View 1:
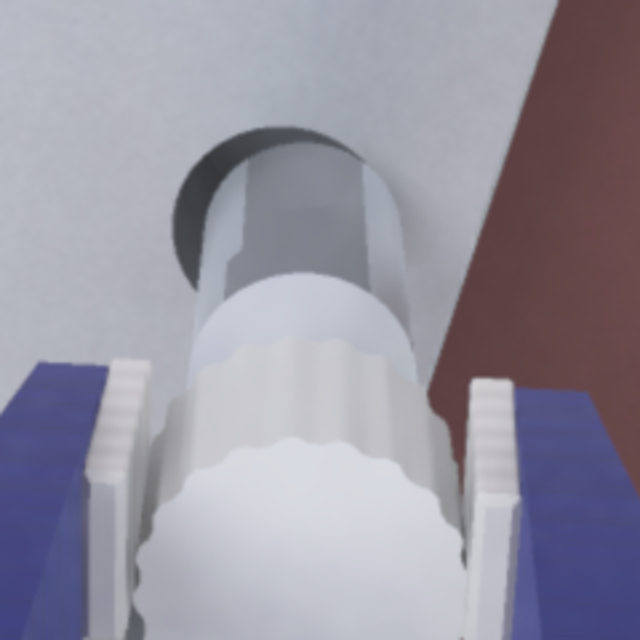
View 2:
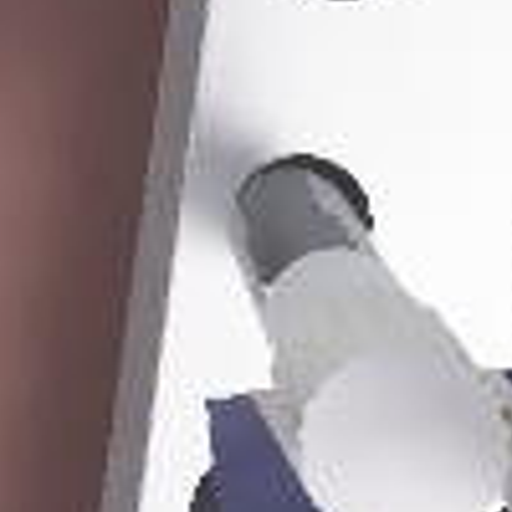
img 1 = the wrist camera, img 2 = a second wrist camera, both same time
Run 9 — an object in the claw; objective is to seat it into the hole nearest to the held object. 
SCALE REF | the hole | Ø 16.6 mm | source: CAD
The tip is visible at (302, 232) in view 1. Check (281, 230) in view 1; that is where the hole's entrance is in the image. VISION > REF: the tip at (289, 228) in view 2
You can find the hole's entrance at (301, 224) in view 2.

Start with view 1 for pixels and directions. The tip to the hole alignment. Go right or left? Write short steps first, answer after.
Tip at (302, 232), hole at (281, 230)
Gap along the axis ≈ 0.5 mm
Pushed straight in, it lands at (303, 229)
Its miss has a component of 21.0 px right
Scale that way ≈ 13.35 px/mm
Offset = 21.0 / 13.35 = 1.6 mm
Answer: Left
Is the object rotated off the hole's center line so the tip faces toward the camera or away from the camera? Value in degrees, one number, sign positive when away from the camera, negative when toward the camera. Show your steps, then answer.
Tip at (302, 232)
50 mm back along its center line: (301, 524)
If it were straight, that would be at (265, 554)
The difference has a component of 33.9 px toward the camera
At about 15.43 px/mm, that's 33.9 / 15.43 = 2.2 mm
Its tail end leans asin(2.2 / 50) = 3° that way, so its tip points away from the camera
Answer: 3
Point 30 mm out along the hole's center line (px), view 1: (258, 402)
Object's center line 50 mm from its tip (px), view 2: (382, 408)
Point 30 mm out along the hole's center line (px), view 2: (364, 306)
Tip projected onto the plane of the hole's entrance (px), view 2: (288, 227)
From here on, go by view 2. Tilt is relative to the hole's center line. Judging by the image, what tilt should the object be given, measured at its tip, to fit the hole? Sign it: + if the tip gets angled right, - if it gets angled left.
-2°
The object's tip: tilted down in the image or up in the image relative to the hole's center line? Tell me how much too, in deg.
Up, 3°
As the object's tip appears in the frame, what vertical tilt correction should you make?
Tip tilted down
